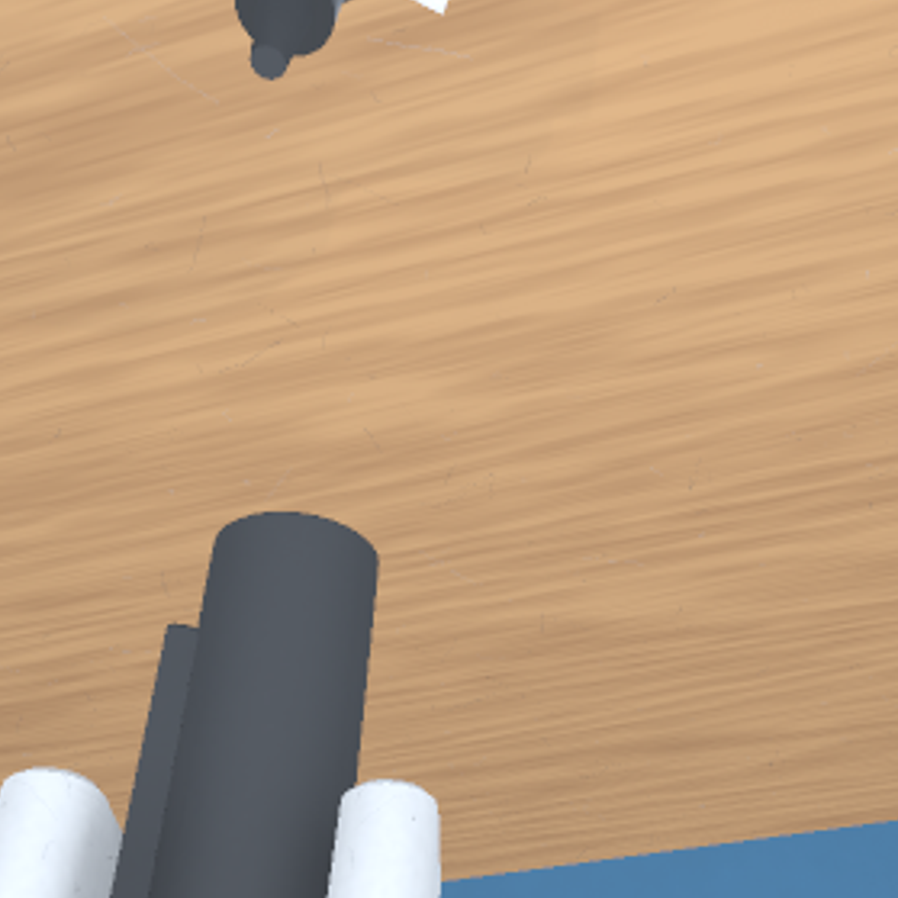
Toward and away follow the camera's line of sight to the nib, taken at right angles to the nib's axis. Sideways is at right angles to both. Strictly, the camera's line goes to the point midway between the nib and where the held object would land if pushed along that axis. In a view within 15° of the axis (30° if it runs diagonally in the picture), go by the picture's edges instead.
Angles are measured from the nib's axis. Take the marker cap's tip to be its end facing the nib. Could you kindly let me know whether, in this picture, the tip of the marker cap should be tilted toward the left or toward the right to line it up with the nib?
The tip should be tilted toward the right.
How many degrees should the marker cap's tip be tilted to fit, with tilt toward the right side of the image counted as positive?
2°
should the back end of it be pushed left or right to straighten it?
left
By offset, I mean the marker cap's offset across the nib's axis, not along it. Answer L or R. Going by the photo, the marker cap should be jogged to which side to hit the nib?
L
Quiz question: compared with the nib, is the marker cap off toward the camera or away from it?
Away from it
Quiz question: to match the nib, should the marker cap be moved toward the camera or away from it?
Toward it
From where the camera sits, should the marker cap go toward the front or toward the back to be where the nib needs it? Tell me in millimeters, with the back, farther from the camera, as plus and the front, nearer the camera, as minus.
-30.8 mm
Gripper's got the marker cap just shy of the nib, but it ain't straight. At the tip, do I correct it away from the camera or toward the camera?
Away
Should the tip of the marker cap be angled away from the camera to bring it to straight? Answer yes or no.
yes
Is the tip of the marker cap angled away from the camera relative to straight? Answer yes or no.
no
